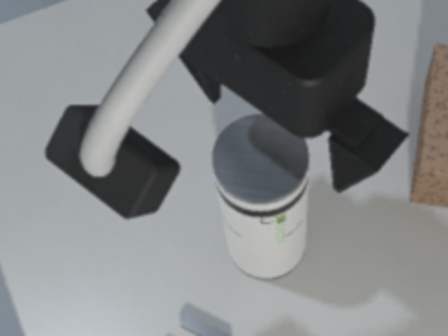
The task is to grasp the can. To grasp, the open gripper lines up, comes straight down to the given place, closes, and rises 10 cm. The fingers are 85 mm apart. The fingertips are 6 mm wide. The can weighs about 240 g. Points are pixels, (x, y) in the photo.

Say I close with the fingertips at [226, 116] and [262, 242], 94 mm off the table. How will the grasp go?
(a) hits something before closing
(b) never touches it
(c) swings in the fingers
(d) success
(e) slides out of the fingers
d
